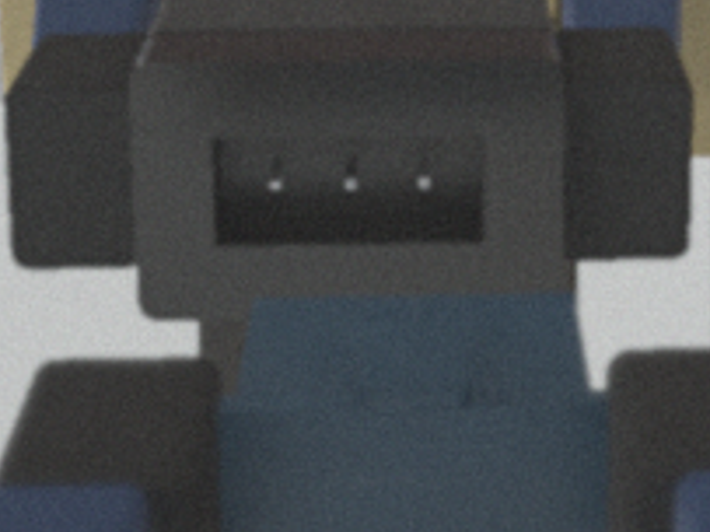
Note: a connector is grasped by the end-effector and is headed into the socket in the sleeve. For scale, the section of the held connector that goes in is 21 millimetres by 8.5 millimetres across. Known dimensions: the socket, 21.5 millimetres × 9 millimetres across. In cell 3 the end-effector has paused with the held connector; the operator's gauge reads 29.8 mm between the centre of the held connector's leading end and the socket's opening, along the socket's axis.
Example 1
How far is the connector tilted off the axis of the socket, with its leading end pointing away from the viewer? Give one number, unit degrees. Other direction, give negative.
0
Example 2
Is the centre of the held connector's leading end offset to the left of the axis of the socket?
No
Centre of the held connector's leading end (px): (415, 353)
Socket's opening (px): (349, 191)
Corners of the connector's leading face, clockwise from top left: (253, 295), (575, 290), (574, 410), (256, 416)
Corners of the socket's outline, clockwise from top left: (211, 138), (484, 135), (484, 242), (214, 246)
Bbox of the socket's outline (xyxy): [211, 135, 484, 246]
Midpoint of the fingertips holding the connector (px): (415, 474)
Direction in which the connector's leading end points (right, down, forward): [-0.05, -0.21, 0.98]
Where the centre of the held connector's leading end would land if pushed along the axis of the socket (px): (416, 191)
